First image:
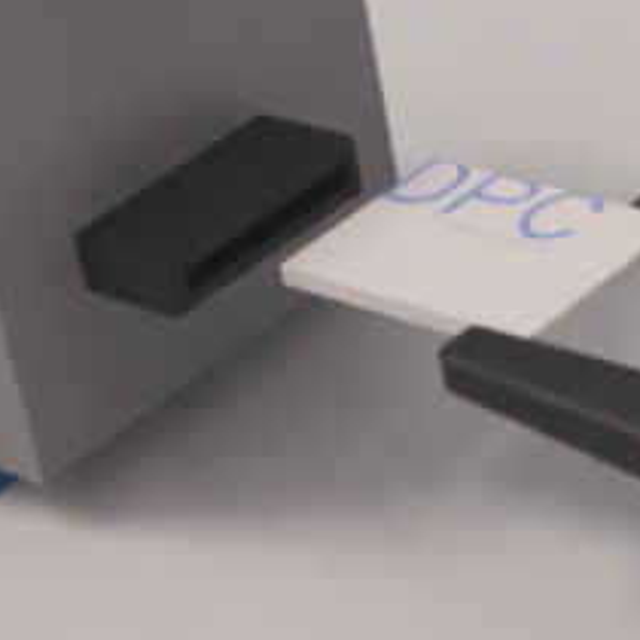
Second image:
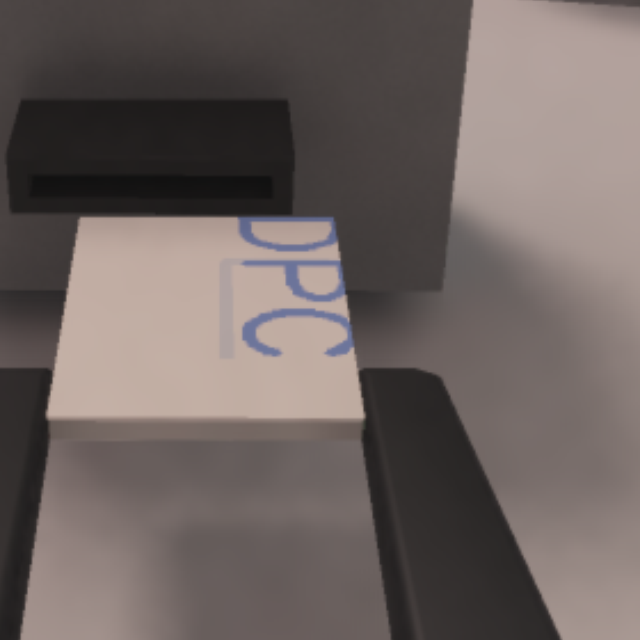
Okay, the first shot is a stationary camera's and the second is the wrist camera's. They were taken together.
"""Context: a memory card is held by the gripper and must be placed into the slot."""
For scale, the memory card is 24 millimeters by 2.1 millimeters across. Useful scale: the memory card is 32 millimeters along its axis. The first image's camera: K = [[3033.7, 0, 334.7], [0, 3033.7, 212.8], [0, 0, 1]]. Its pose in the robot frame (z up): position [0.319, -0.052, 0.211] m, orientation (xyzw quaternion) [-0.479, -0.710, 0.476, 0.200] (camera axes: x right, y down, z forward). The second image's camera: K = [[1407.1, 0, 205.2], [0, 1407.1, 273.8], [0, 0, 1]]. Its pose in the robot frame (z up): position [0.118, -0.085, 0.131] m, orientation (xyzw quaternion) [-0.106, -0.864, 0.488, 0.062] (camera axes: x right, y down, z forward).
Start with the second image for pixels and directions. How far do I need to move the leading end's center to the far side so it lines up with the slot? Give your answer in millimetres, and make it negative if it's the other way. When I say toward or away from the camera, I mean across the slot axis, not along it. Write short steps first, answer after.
The second image: leading end at (206, 225), slot at (150, 186)
The first image: leading end at (359, 218), slot at (269, 226)
Let g be the gap along the axis, d the offset away from the second image's camera, and s the offset to the right in the second image
s ≈ 5.6 mm
In the second image it looks 3.3 mm out along the axis: 0.46 g + 0.89 d - 0.04 s = 3.3
In the first image it looks 8.6 mm out along the axis: 0.75 g + 0.39 d + 0.54 s = 8.6
Solving: g = 7.4 mm, d = 0.2 mm
Answer: -0.2
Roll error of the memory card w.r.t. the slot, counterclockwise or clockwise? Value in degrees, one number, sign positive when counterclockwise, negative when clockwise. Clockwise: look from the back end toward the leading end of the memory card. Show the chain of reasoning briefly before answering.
Across its leading end, its midline runs from (80, 225) to (332, 225)
Matched to the slot, that would run from (80, 225) to (332, 226)
So it's rolled about 0°
Answer: 0
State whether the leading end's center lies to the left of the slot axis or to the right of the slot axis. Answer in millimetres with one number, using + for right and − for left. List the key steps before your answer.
Leading end at (206, 225), slot at (150, 186)
Gap along the axis ≈ 7.5 mm
Pushed straight in, it lands at (206, 189)
Its miss has a component of 56.1 px right
Scale that way ≈ 10.04 px/mm
Offset = 56.1 / 10.04 = 5.6 mm
Answer: 5.6
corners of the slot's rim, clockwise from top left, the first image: (184, 271), (346, 162), (350, 184), (189, 293)
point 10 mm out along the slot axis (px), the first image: (341, 247)
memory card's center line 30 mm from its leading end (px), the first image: (591, 283)
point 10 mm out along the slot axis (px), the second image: (146, 236)
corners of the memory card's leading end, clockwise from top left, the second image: (80, 215), (333, 216), (332, 235), (81, 235)
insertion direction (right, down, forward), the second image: [0.00, -0.52, 0.86]
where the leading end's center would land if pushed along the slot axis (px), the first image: (306, 204)
